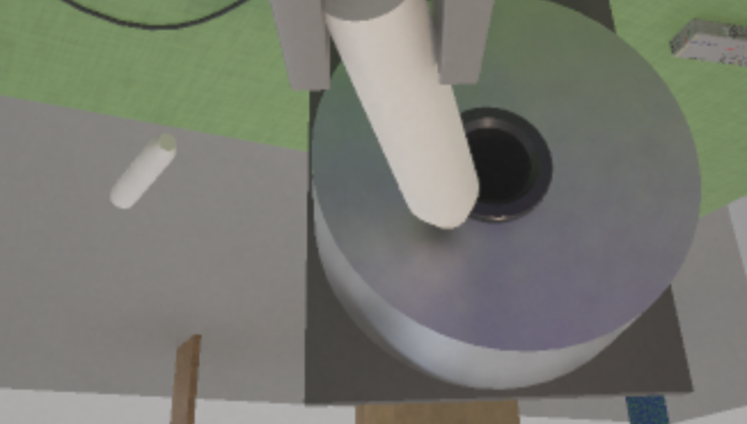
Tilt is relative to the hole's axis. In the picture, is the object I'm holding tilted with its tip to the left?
No
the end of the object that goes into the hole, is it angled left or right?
right
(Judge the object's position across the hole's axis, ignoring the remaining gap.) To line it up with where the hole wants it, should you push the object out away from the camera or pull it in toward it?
Push out
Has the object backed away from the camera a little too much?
No
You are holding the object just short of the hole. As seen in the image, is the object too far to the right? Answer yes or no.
No
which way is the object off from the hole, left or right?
left
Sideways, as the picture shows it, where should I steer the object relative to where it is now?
Further right
